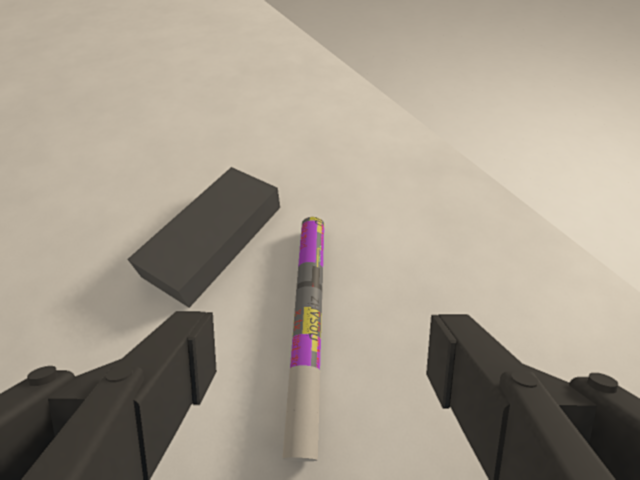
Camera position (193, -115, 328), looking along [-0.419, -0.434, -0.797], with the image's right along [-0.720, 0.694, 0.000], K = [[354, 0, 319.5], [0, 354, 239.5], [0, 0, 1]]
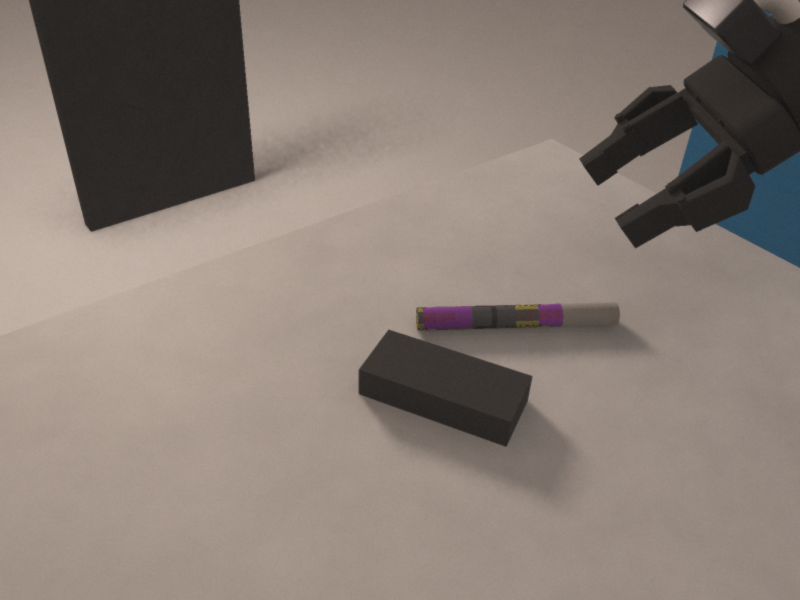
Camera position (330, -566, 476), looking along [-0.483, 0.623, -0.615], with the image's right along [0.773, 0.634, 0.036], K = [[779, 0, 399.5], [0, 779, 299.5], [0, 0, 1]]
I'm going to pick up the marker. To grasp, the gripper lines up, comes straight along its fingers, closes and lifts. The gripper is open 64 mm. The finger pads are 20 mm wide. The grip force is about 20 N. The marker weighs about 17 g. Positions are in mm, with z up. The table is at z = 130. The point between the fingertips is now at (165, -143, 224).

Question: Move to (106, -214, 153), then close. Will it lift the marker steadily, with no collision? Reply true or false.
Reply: false

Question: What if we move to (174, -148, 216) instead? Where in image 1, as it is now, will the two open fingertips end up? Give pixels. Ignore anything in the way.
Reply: (188, 362) and (392, 365)

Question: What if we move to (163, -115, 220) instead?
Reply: (283, 412) and (512, 415)

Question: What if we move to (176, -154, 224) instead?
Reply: (164, 340) and (375, 343)

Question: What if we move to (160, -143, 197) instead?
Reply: (245, 360) and (418, 362)

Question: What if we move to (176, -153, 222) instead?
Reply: (167, 348) and (377, 350)

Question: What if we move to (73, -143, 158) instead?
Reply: (382, 275) and (496, 276)

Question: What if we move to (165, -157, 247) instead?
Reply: (166, 274) and (406, 277)

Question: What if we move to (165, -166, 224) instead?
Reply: (175, 293) and (369, 295)
